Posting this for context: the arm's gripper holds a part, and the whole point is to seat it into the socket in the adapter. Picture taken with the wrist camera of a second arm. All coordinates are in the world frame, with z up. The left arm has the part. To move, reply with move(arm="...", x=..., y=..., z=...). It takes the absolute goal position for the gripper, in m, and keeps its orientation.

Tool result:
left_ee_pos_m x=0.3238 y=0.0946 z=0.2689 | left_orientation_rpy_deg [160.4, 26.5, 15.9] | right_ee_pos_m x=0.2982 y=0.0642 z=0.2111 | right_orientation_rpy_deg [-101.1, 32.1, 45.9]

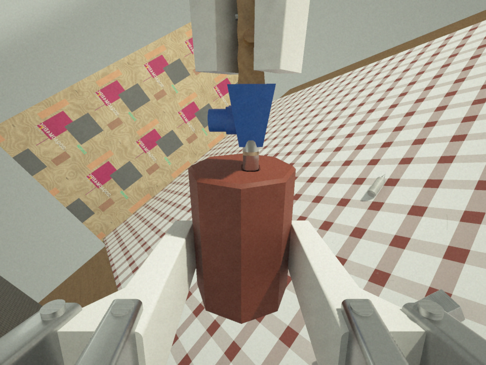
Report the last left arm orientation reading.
[160.4, 26.5, 15.9]
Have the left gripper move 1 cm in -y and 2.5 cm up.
move(arm="left", x=0.3238, y=0.0846, z=0.2939)
